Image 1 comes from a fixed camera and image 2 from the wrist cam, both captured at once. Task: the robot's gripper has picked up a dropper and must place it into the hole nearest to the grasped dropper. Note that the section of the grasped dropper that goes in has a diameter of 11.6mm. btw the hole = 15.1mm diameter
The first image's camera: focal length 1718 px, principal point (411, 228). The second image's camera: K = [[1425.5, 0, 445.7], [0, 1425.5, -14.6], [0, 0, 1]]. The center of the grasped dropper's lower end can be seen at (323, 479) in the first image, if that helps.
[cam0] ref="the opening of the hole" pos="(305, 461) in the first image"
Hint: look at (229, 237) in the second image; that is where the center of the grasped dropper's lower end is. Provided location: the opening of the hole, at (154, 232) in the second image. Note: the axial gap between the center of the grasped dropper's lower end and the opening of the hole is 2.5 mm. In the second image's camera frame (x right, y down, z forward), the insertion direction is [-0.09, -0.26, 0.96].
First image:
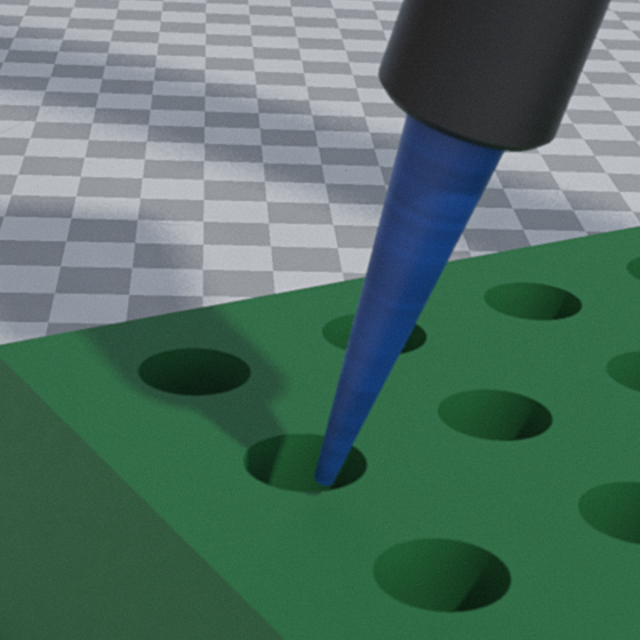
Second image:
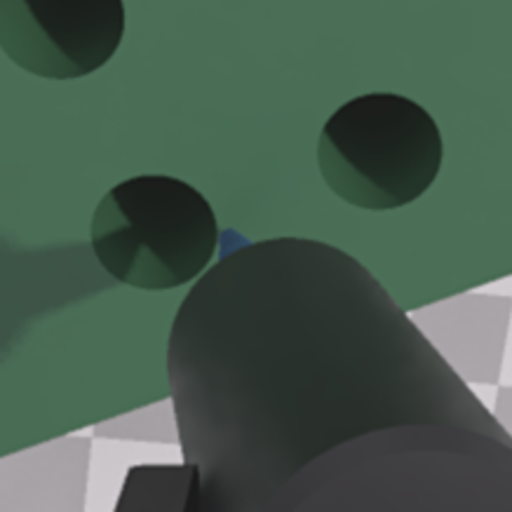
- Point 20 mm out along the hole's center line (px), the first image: (313, 309)
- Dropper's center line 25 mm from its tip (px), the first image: (392, 299)
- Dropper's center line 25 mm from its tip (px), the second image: (252, 286)
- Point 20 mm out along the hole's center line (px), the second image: (133, 312)
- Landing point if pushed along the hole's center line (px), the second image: (230, 228)
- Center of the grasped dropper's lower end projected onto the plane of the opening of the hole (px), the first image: (322, 498)
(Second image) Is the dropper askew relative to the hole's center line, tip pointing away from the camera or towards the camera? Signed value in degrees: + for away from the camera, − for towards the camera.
15
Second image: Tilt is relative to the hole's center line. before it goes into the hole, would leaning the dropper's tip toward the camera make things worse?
no
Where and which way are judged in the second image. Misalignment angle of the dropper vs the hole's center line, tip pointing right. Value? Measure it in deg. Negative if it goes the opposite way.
-6
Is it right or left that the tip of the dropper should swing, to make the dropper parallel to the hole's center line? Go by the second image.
Right
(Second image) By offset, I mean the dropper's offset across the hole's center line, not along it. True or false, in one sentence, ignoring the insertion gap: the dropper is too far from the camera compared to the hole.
False, it is not too far from the camera.
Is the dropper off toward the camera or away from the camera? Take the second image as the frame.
toward the camera
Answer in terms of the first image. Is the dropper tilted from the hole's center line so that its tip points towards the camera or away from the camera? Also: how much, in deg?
6° away
